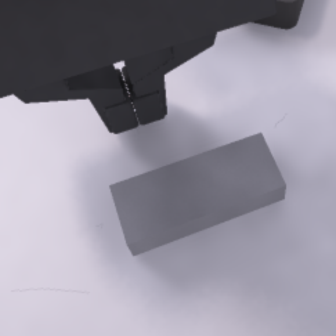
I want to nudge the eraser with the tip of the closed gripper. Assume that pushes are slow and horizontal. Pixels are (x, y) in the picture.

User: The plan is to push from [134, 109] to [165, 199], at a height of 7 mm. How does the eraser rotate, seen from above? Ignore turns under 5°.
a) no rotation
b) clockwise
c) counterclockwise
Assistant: c
